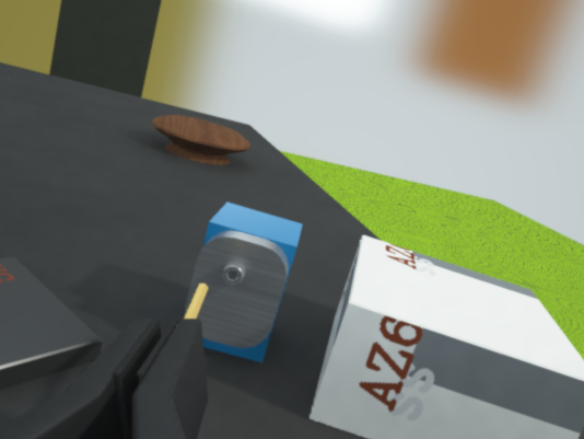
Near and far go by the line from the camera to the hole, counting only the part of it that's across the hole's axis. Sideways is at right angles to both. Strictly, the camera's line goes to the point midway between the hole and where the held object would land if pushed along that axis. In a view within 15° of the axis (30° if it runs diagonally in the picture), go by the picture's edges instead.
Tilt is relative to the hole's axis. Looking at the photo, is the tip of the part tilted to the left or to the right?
To the left.
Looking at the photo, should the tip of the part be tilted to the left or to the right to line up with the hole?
To the right.
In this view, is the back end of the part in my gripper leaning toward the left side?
No
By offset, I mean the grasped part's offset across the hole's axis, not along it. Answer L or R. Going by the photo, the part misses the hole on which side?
L
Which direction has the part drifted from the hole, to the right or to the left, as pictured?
It has drifted to the left.
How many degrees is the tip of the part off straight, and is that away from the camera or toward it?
10.1°, toward the camera
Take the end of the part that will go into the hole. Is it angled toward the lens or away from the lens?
Toward the lens
